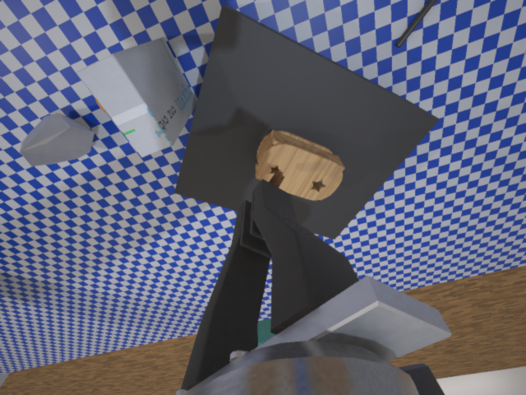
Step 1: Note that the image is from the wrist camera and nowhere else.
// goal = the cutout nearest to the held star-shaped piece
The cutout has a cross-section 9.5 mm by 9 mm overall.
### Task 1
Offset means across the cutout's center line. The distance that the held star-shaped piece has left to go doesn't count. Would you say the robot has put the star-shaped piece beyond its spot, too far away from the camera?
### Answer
No
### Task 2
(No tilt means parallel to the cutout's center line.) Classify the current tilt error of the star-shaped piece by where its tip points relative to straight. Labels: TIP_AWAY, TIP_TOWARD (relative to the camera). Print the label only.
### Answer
TIP_AWAY
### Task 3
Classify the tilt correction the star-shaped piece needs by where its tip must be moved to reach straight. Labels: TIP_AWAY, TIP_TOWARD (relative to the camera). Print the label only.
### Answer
TIP_TOWARD
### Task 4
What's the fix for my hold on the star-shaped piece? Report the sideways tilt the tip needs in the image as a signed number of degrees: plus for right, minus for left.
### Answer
-19°
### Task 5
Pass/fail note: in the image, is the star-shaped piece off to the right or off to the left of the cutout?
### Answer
Off to the right
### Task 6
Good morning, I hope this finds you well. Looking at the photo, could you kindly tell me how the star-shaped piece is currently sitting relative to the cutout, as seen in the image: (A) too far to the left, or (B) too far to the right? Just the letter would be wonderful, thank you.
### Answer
B
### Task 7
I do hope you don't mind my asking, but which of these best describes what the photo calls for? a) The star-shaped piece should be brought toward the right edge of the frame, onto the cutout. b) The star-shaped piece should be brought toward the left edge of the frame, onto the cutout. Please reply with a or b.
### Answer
b
